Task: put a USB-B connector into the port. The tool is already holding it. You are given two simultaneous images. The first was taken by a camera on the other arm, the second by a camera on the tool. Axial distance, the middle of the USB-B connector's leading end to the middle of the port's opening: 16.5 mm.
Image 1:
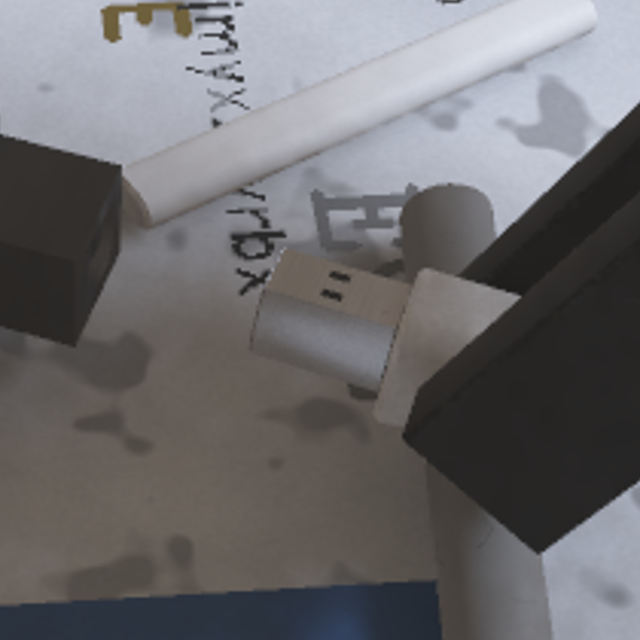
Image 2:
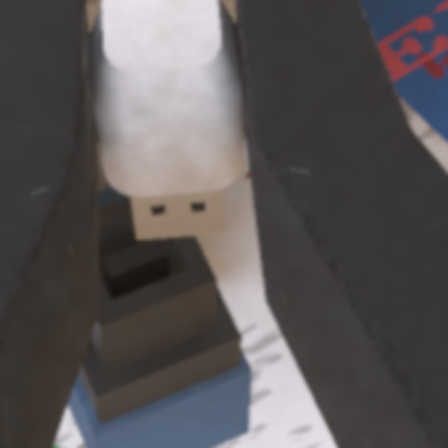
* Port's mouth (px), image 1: (98, 256)
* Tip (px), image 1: (263, 302)
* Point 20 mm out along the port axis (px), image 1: (308, 313)
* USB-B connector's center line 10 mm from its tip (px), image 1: (373, 335)
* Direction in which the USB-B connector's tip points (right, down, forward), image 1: [-0.93, -0.30, 0.19]
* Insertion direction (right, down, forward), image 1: [-0.93, -0.27, 0.24]
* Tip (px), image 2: (178, 202)
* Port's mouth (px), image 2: (135, 252)
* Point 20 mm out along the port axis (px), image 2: (127, 165)
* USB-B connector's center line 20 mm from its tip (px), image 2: (167, 89)
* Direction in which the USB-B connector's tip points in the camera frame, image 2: [0.06, 0.55, 0.83]
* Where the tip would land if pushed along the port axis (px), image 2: (181, 272)
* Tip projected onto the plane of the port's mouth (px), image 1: (86, 254)
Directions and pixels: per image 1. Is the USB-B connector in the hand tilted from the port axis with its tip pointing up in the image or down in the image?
Up
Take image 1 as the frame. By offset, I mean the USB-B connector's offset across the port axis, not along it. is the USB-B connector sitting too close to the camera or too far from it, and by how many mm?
too close to the camera, 5.0 mm
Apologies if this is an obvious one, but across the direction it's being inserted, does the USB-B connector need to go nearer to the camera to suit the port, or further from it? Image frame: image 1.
further
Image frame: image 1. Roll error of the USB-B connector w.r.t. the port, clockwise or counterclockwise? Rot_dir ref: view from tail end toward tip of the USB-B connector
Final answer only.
Clockwise
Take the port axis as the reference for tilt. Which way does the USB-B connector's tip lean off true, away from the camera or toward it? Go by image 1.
Toward
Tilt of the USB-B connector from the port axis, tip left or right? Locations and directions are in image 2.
Right
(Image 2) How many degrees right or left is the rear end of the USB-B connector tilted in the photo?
1.5° left.
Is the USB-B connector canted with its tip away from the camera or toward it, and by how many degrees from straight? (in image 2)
Tip toward the camera, 3.0°
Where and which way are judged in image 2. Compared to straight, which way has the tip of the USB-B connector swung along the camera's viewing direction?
Toward the camera
